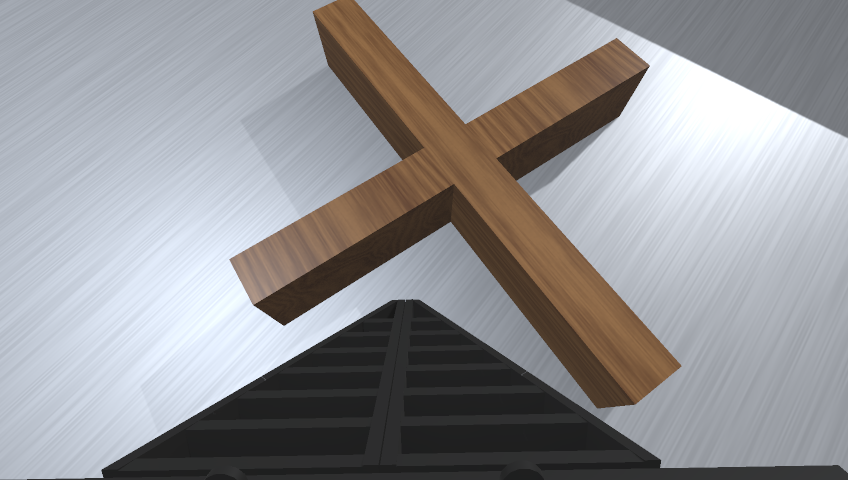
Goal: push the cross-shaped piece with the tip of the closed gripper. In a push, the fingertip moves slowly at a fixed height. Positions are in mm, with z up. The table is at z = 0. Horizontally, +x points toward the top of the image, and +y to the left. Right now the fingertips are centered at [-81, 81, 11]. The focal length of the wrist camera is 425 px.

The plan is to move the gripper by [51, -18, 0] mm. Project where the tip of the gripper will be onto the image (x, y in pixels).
[463, 162]

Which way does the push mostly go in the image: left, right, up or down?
up

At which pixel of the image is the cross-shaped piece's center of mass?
[457, 175]

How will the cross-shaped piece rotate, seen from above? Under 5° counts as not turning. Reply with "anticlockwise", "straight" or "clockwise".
straight

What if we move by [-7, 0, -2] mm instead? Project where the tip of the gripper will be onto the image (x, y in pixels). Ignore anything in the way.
[406, 340]
